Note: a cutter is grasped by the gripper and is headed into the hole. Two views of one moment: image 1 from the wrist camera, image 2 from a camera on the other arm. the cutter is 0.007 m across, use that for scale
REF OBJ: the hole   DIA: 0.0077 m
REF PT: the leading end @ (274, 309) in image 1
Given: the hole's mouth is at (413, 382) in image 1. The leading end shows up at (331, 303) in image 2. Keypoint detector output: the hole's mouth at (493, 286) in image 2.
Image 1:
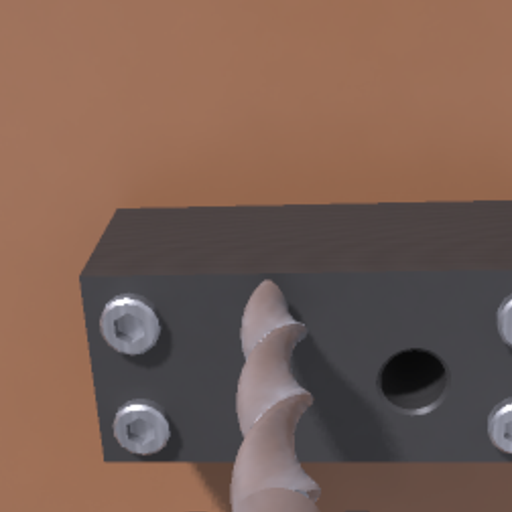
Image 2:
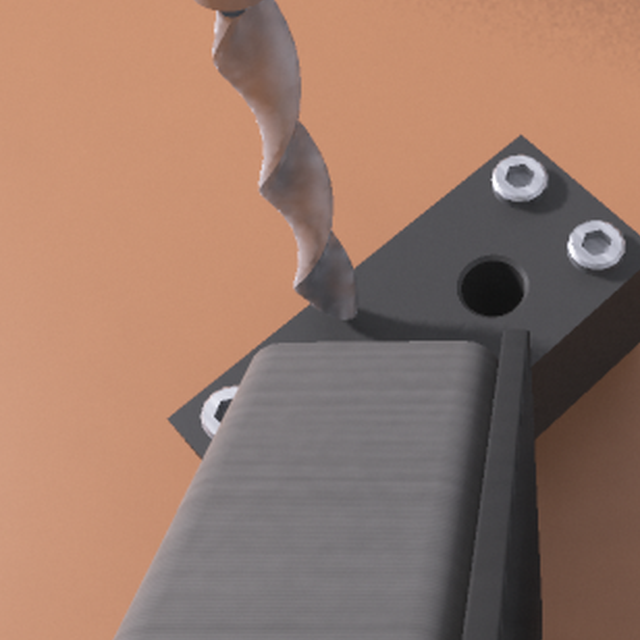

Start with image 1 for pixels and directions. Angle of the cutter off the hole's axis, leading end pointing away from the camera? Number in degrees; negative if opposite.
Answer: 3
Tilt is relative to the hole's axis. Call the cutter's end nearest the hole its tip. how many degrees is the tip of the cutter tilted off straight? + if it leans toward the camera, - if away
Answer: -3°
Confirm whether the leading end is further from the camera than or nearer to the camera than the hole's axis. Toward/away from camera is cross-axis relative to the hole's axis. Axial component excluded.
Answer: nearer
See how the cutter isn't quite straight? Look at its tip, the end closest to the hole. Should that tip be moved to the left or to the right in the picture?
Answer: Right
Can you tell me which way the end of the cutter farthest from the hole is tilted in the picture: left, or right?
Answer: Right
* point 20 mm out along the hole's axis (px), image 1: (423, 469)
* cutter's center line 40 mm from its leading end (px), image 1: (275, 477)
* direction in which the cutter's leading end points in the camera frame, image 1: [0.02, -0.51, 0.86]
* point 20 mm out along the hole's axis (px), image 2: (484, 195)
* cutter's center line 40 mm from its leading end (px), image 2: (255, 55)
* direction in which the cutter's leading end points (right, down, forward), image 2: [-0.02, 0.50, 0.87]
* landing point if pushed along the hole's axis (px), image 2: (335, 313)
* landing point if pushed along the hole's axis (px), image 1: (275, 300)
